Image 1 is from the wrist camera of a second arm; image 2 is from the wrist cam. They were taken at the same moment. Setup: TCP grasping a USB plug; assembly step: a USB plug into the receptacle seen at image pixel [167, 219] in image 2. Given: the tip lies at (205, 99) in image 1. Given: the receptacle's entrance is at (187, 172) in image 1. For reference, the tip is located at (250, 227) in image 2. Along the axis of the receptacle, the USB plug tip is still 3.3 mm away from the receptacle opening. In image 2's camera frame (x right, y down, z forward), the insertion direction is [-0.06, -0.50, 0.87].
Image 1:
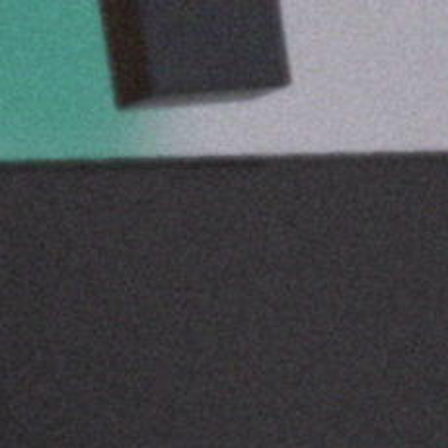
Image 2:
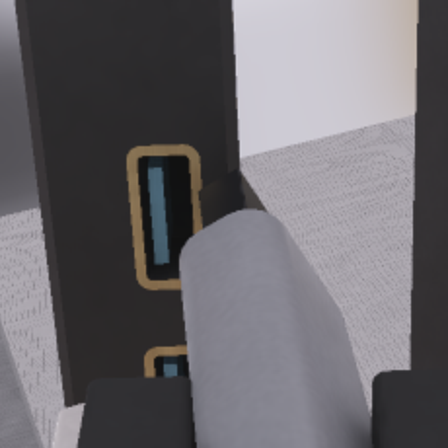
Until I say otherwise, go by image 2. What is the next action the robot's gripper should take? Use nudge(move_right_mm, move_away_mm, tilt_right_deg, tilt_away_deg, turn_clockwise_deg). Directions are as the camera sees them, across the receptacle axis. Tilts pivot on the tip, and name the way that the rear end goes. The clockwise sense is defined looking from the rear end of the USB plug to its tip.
nudge(-7.9, 0.7, -4, -8, 29)

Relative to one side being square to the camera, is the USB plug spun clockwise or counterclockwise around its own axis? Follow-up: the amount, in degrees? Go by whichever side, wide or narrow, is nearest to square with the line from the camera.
counterclockwise, 21 degrees
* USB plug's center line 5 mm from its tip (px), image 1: (193, 23)
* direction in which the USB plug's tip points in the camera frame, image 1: [0.17, 0.98, 0.09]
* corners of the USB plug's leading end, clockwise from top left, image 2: (196, 190), (238, 166), (302, 263), (262, 285)
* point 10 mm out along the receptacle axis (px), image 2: (163, 256)
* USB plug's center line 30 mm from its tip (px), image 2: (286, 413)
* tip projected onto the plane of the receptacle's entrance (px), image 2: (250, 216)
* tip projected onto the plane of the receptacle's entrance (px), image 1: (206, 149)
